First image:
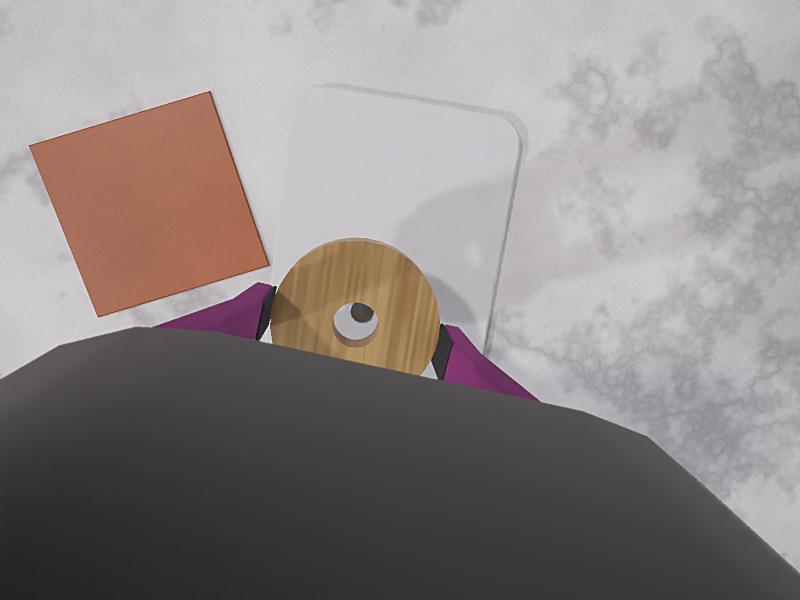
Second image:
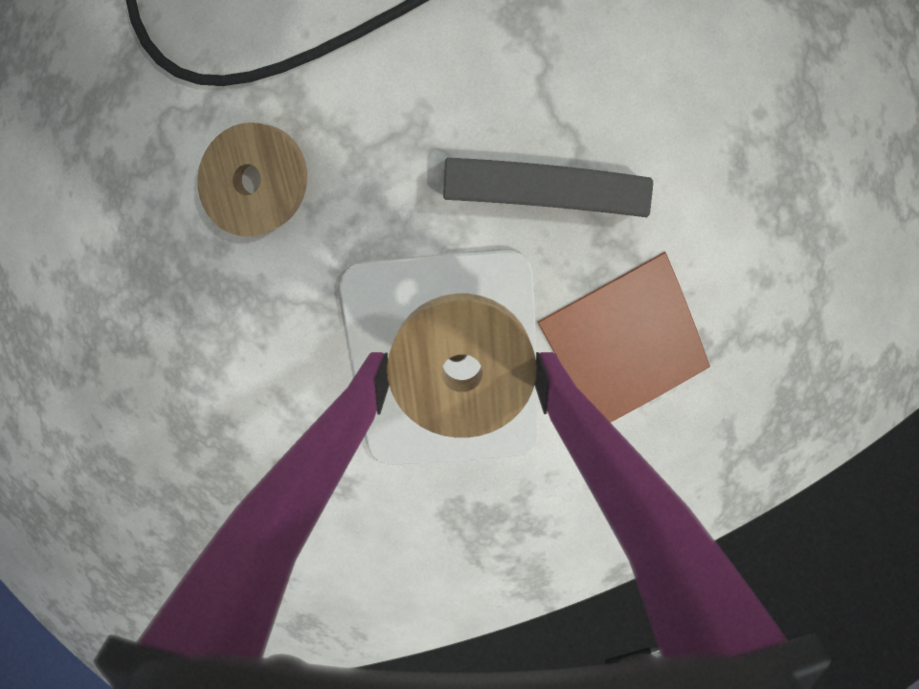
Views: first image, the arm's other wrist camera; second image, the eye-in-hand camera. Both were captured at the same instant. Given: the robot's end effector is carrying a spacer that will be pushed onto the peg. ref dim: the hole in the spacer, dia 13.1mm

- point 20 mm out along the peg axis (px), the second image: (455, 375)
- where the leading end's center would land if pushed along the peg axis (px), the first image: (356, 311)
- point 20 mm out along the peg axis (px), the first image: (362, 326)

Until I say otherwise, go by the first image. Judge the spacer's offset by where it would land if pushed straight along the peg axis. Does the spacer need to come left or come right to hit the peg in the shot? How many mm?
Right, 2 mm

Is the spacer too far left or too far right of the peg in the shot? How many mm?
Left, 2 mm
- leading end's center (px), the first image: (355, 318)
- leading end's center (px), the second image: (461, 362)
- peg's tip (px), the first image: (362, 311)
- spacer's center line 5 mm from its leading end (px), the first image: (355, 321)
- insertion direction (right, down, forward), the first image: [-0.06, -0.19, 0.98]
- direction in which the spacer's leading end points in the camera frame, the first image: [-0.06, -0.19, 0.98]
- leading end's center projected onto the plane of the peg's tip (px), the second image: (461, 351)
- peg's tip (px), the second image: (456, 352)
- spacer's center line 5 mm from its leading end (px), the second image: (461, 368)
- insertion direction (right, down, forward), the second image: [0.00, -0.35, 0.94]
